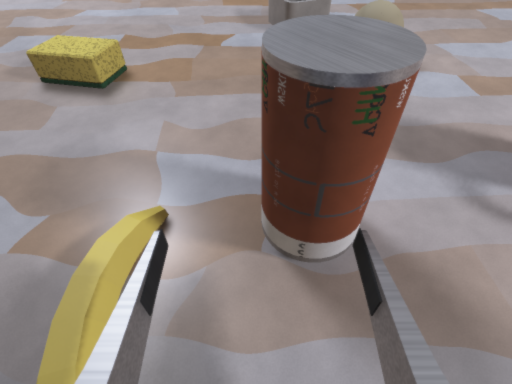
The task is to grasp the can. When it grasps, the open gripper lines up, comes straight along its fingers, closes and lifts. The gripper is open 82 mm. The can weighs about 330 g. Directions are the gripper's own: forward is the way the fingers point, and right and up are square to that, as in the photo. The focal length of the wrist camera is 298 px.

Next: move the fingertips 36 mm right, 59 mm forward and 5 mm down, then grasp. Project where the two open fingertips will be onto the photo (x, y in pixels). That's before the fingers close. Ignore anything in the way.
(251, 158) and (392, 158)

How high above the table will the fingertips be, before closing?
56 mm

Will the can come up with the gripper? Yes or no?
Yes
